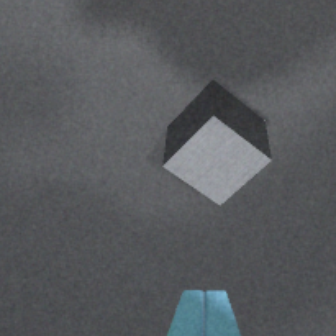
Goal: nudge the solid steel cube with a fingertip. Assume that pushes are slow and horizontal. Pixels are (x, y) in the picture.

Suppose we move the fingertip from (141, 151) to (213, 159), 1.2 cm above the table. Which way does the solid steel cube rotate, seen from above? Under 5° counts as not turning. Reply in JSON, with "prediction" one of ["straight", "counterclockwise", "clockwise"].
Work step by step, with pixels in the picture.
In the picture, it goes mostly right.
The center of mass is at (216, 142). Projected to the push's height, it's at (216, 134).
The push's line passes below the center of mass.
Pushing right, below the center of mass, turns it counterclockwise.
Answer: {"prediction": "counterclockwise"}
